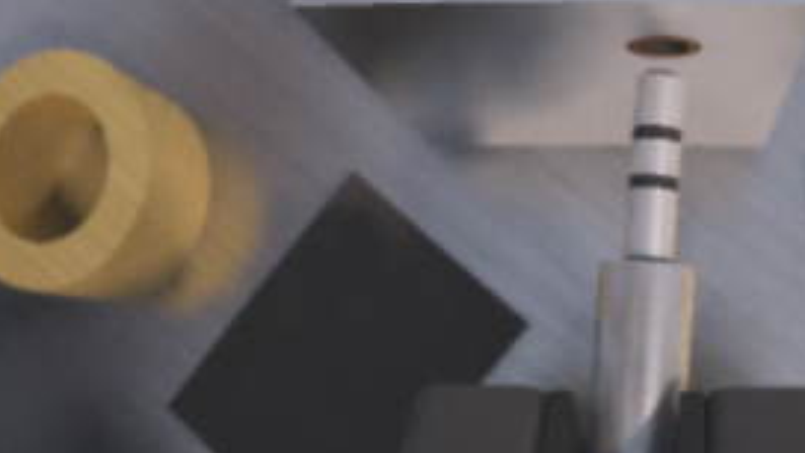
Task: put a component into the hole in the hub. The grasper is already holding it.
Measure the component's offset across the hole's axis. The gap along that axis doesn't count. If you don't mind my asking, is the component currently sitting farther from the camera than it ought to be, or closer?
farther

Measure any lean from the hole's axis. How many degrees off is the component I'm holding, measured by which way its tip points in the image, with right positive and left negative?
4°

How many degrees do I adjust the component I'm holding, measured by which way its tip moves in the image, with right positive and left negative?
-4°
